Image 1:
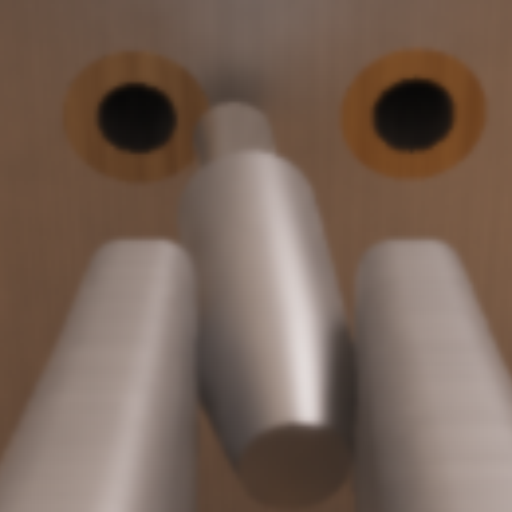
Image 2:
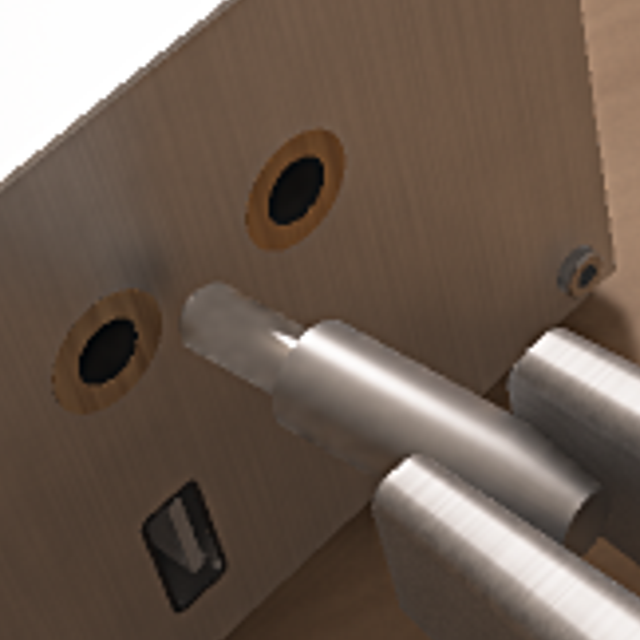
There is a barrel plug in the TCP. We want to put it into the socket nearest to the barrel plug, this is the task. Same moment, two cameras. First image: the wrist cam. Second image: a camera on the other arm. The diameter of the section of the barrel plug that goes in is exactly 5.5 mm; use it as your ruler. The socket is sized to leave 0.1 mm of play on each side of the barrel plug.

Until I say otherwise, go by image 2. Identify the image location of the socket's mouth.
(107, 351)

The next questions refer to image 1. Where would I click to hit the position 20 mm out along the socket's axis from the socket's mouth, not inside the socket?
(118, 272)

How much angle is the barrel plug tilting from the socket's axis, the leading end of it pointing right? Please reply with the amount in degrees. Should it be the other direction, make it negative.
-5

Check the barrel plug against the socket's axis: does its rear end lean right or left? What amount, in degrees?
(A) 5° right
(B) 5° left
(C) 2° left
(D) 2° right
A

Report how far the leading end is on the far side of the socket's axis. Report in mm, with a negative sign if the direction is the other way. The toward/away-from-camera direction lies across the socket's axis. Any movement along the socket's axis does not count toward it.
-0.7

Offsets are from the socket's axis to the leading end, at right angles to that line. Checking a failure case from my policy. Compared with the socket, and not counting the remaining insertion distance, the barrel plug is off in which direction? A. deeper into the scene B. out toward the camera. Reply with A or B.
B

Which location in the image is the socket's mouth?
(136, 118)

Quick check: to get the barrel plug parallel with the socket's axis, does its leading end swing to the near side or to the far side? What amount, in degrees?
1° to the near side

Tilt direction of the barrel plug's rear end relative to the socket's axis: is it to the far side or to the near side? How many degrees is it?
1° to the near side

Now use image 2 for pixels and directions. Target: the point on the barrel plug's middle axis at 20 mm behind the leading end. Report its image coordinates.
(409, 427)

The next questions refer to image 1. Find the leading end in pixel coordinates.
(231, 133)

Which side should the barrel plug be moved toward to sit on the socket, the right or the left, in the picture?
left

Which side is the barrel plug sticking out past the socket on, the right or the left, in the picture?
right

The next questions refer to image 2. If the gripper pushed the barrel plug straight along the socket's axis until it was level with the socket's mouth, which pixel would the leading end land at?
(173, 294)

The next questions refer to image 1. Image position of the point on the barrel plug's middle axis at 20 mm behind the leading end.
(261, 290)

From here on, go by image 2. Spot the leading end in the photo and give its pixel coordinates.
(197, 311)

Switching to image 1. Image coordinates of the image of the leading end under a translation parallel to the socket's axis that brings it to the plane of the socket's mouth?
(231, 116)

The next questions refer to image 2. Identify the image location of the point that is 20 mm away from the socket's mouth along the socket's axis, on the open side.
(302, 488)
